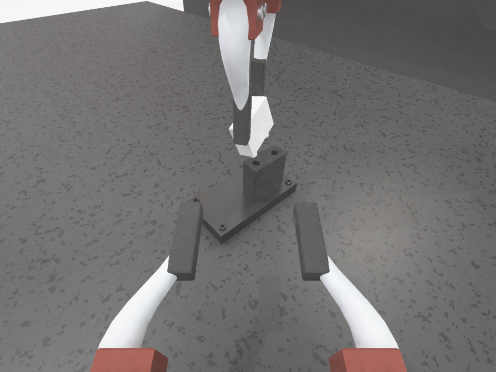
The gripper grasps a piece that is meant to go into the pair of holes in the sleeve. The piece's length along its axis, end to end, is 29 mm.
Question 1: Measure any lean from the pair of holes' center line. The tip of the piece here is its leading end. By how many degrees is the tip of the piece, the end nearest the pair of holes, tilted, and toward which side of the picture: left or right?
18° to the right
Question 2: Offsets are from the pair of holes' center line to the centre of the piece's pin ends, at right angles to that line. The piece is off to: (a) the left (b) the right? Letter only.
a
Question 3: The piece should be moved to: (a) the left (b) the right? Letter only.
b
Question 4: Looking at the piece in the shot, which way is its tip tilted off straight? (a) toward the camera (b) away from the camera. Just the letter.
b
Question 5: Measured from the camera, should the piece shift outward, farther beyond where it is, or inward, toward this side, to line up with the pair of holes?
Outward
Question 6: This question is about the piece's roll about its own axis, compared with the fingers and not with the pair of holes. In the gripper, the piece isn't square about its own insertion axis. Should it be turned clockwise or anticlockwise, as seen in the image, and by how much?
anticlockwise, 18°
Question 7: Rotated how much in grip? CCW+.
-18°
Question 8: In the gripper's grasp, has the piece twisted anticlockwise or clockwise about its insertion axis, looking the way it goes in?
Clockwise
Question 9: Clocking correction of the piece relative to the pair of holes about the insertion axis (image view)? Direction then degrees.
CW 19 deg
